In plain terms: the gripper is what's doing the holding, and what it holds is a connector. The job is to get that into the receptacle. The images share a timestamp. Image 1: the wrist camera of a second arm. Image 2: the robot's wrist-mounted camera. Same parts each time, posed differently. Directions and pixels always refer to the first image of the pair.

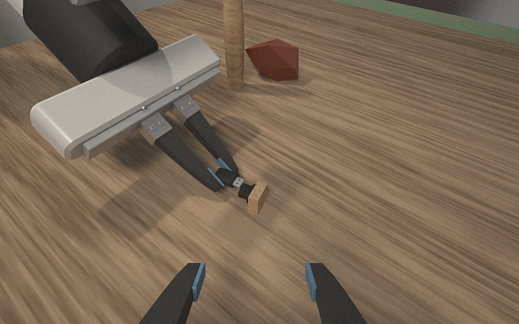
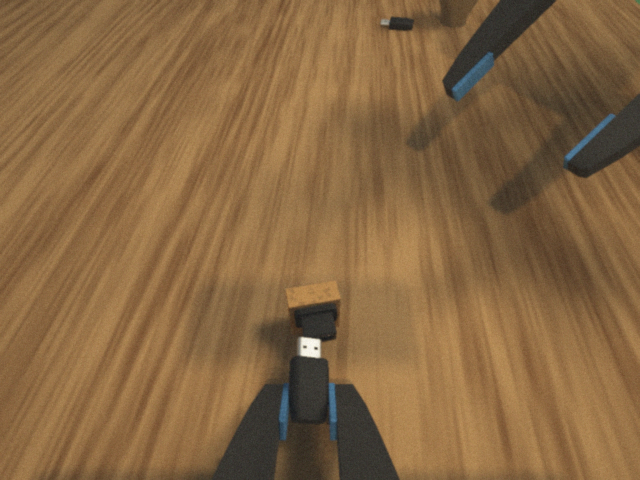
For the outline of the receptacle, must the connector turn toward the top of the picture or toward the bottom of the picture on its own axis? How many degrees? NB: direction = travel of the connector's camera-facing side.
19° up

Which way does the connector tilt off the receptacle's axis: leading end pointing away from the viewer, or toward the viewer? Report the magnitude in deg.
13° toward

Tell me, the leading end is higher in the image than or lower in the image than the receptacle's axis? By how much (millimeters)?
4.8 mm higher

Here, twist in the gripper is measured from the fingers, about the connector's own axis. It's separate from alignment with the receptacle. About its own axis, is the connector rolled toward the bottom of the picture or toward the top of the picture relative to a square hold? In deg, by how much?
19° down

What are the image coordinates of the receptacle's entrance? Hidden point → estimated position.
[240, 189]

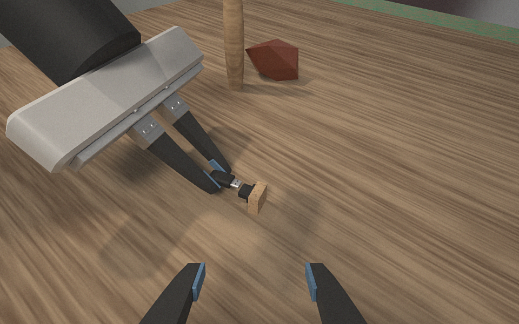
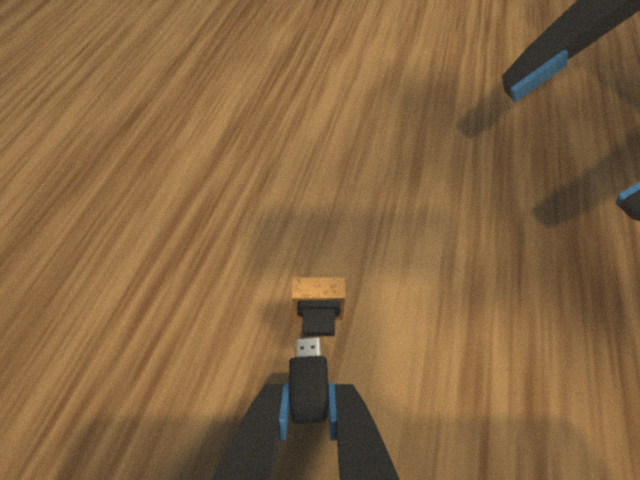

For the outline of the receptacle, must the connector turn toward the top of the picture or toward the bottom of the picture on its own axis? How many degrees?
5° down

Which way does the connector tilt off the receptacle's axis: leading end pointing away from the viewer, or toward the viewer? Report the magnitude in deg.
3° away

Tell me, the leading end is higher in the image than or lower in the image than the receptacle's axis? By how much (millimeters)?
3.5 mm higher

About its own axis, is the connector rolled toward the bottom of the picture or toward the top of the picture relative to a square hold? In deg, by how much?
5° up

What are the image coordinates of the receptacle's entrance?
[240, 189]

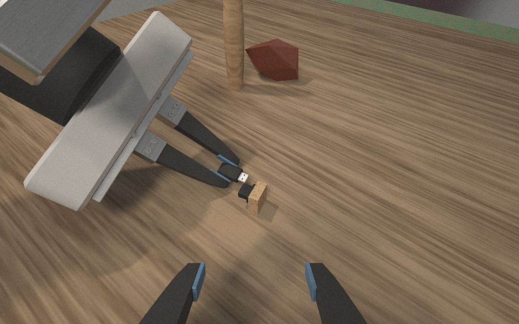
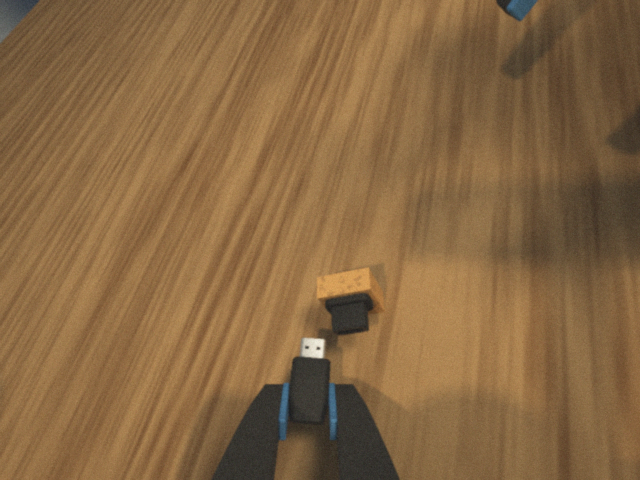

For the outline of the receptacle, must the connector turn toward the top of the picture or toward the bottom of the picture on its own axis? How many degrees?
22° up

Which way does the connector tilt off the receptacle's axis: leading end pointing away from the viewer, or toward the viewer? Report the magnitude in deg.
3° toward

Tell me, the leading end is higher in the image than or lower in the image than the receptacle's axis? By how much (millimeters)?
9.7 mm higher

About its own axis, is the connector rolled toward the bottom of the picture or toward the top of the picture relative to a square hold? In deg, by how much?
0°

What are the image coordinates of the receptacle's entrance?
[240, 189]

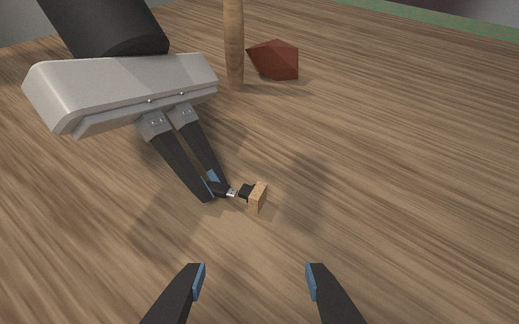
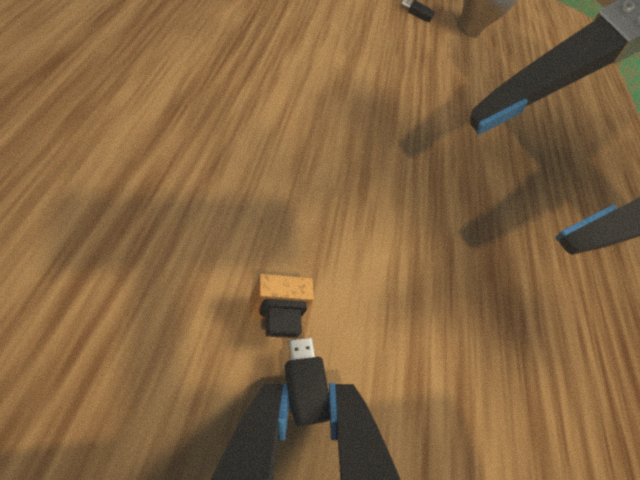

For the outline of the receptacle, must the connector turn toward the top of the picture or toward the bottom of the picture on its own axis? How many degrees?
8° down

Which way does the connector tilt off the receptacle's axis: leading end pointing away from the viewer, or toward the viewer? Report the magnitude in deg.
3° away

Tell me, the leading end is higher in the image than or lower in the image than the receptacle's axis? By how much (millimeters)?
4.2 mm lower

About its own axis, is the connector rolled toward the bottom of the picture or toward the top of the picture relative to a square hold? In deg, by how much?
10° down

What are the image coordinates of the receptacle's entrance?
[240, 189]

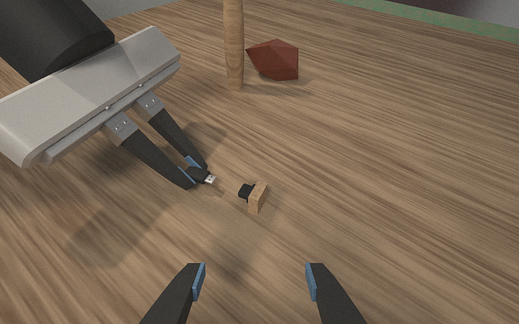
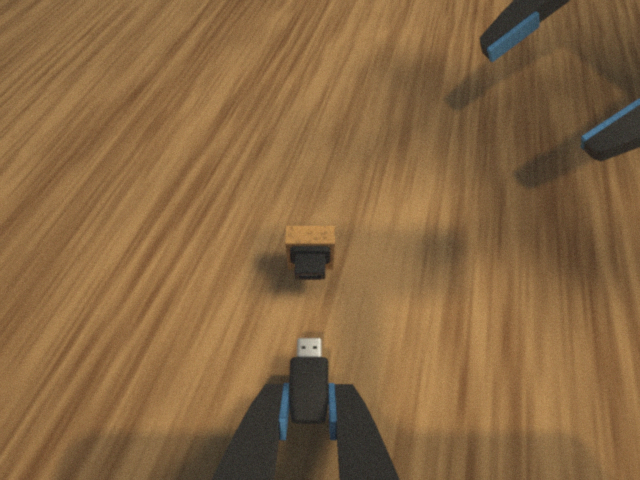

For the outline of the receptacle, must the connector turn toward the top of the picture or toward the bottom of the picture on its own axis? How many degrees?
0°

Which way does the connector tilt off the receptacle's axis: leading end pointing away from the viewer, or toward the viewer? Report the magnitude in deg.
0°

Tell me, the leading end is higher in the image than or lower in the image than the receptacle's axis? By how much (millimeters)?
0.0 mm

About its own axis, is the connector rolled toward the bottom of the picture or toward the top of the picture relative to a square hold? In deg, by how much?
0°

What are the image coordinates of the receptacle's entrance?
[240, 189]
